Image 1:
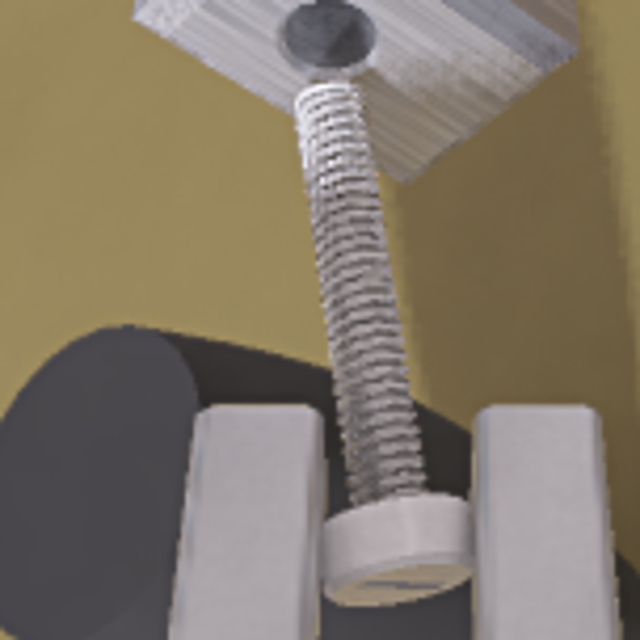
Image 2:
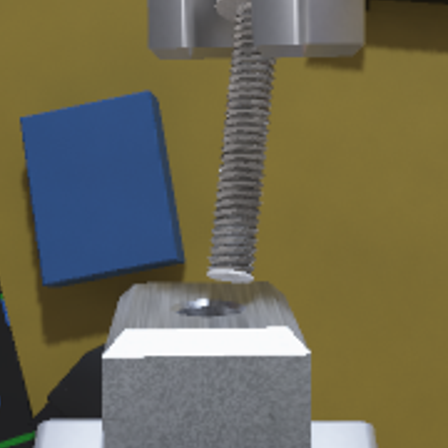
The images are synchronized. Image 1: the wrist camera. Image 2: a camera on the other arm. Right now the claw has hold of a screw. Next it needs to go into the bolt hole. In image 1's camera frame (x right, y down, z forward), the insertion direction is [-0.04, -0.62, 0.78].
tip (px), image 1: [329, 97]
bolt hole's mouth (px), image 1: [329, 40]
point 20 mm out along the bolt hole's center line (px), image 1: [315, 260]
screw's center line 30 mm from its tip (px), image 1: [394, 528]
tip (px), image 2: [230, 278]
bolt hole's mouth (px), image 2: [208, 308]
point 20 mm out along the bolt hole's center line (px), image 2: [207, 108]
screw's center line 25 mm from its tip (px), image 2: [254, 49]
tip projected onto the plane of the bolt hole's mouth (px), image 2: [230, 303]
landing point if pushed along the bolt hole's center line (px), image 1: [330, 71]
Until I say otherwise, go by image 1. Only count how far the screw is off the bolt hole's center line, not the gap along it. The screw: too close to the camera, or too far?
Too far
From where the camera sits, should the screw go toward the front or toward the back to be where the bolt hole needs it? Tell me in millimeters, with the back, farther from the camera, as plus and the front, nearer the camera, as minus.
-3.0 mm
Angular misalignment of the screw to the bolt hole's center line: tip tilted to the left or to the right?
left
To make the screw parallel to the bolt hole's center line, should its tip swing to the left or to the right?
right
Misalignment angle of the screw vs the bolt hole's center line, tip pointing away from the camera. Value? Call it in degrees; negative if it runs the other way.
-17.5
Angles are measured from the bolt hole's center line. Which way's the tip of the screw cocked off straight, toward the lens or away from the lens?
Toward
